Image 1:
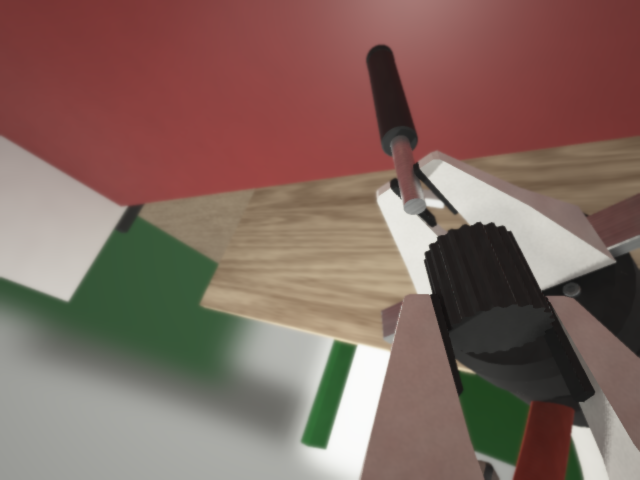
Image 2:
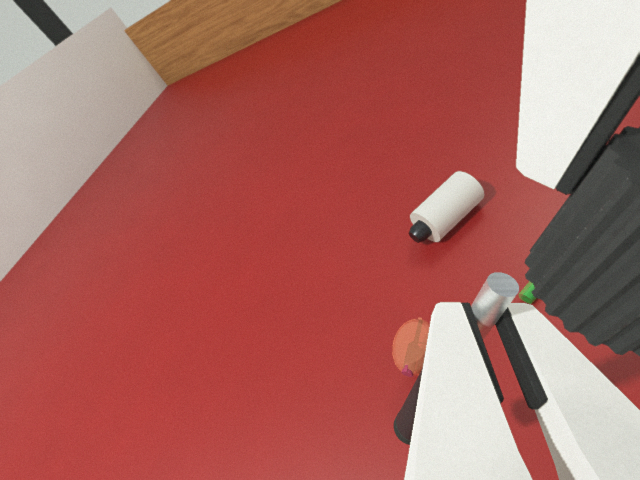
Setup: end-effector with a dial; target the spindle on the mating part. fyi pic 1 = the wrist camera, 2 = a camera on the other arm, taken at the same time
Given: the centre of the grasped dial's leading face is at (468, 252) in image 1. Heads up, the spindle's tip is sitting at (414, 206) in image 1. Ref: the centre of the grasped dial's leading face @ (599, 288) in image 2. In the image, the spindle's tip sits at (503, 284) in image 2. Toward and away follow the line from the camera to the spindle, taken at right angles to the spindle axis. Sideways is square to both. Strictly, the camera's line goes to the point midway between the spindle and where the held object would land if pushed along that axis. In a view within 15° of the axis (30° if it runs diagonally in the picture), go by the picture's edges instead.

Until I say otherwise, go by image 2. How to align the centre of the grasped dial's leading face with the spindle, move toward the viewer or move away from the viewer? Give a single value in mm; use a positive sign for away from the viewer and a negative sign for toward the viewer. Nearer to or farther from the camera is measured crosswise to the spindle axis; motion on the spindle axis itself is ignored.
2.6
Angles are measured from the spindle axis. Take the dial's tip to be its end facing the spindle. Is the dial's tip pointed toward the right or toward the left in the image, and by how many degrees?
Toward the left, 2°
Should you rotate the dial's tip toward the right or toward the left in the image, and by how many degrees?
Toward the right, 2°
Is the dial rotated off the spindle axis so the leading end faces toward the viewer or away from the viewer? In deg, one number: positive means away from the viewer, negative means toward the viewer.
0
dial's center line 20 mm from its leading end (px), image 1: (494, 324)
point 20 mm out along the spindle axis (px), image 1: (428, 265)
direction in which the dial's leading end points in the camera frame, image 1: [-0.01, -0.75, 0.66]
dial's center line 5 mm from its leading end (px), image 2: (620, 269)
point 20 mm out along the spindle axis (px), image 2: (551, 210)
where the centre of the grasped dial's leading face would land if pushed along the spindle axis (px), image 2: (556, 331)
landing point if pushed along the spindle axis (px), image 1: (455, 215)
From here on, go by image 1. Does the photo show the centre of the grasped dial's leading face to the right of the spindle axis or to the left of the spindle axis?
right
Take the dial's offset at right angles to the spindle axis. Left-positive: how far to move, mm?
9.4 mm
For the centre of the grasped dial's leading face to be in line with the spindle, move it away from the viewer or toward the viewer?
toward
